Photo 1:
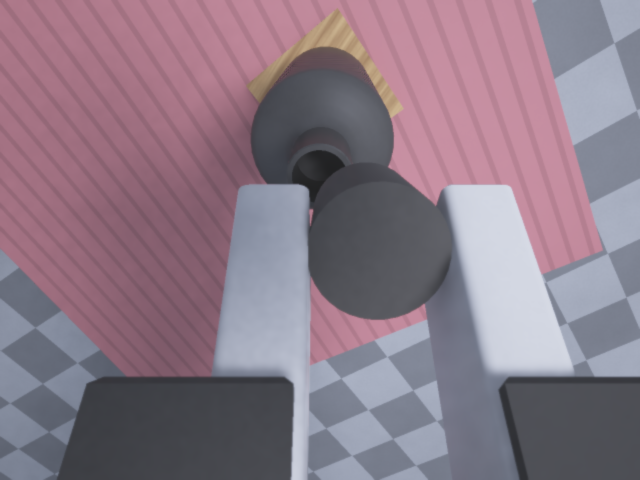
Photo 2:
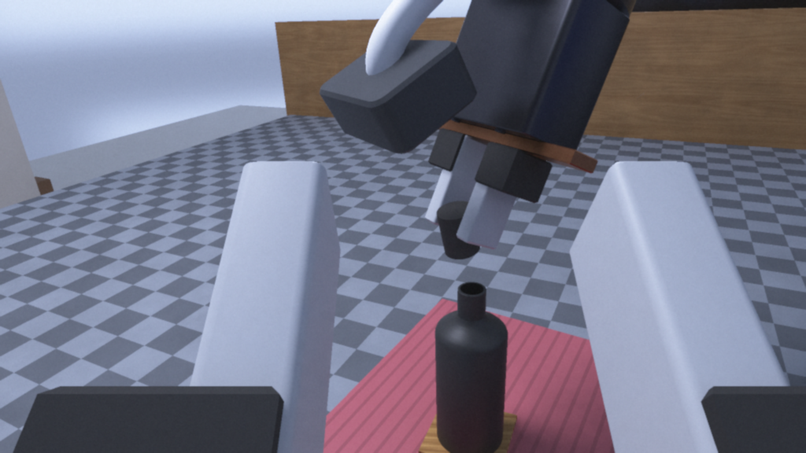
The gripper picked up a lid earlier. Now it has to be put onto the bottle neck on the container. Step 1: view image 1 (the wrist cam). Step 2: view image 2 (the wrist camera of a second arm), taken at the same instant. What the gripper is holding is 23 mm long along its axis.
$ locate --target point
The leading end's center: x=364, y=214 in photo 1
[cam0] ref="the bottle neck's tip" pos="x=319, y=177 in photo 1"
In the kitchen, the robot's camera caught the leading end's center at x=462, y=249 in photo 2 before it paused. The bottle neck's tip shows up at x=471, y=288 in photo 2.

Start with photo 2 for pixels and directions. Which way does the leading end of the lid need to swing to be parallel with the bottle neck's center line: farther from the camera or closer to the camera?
closer
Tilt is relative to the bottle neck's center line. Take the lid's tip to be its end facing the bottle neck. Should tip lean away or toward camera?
toward
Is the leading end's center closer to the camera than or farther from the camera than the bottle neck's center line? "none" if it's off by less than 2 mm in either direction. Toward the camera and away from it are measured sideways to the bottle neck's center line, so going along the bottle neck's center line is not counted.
farther
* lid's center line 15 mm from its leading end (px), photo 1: x=372, y=236
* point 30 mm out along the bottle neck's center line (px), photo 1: x=315, y=242
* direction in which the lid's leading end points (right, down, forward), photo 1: [0.02, -0.27, 0.96]
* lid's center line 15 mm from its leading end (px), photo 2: x=457, y=224
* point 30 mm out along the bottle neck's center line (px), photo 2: x=472, y=235
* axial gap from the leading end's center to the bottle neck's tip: 18.9 mm
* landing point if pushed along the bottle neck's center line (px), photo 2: x=462, y=281
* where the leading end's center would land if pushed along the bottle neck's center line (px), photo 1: x=358, y=177
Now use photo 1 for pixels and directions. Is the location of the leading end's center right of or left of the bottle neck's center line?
right
